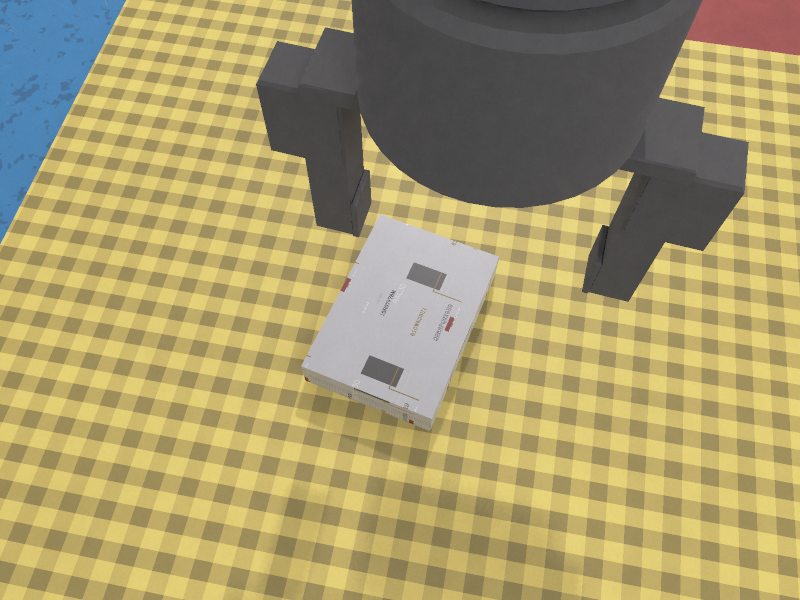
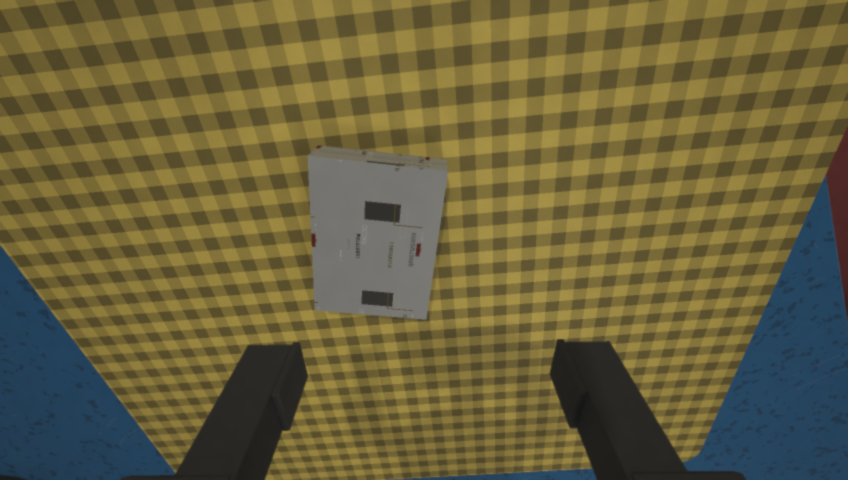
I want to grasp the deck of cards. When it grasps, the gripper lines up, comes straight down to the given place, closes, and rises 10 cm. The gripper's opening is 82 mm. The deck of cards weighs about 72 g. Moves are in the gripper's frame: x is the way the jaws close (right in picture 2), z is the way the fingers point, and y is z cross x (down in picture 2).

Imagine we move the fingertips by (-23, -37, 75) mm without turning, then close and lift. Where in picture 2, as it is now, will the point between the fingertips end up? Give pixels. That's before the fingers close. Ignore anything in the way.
(376, 174)

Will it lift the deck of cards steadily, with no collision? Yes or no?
Yes
